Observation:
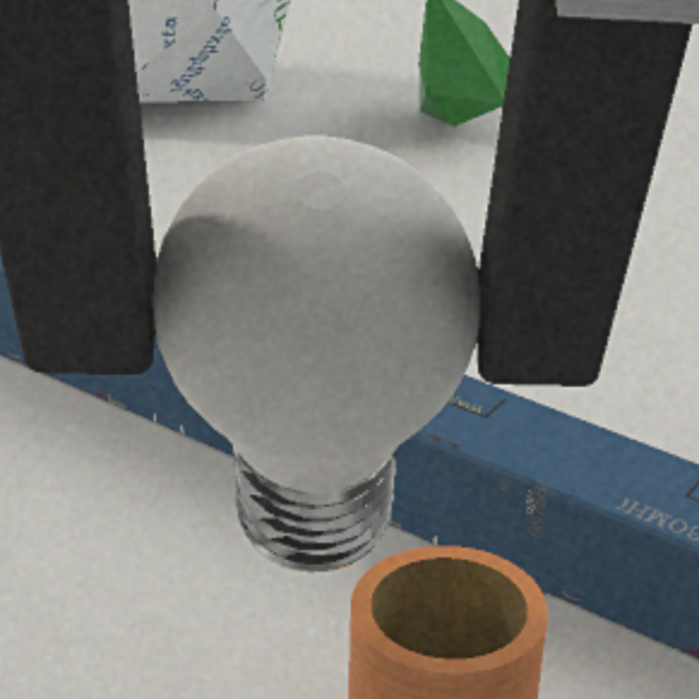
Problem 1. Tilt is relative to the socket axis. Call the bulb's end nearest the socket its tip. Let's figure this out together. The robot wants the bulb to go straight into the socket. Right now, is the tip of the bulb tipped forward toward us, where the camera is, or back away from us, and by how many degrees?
Back away from us, 22 degrees.
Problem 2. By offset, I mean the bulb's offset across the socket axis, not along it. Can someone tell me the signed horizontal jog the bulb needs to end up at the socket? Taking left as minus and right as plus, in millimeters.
+15 mm
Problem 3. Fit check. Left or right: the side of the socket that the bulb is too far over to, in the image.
Left
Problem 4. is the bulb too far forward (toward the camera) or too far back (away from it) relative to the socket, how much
too far back, 2 mm
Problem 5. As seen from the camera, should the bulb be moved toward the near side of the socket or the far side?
near
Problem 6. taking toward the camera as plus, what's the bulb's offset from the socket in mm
-2 mm
